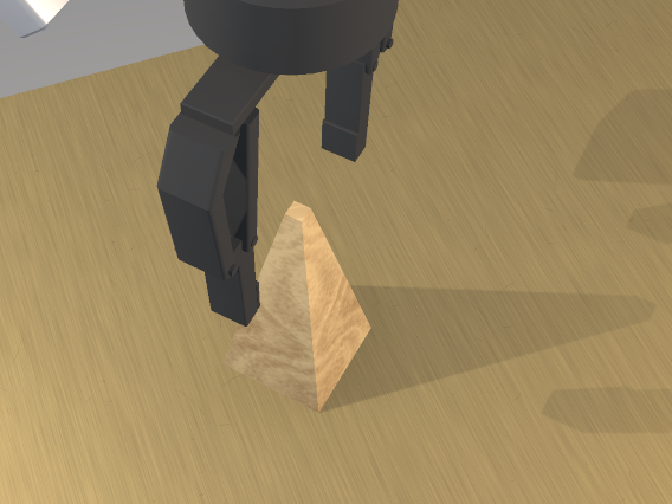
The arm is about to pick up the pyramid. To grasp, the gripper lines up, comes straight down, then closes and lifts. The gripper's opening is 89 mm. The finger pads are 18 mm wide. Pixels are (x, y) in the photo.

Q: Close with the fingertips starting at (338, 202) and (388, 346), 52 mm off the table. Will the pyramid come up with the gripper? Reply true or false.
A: false
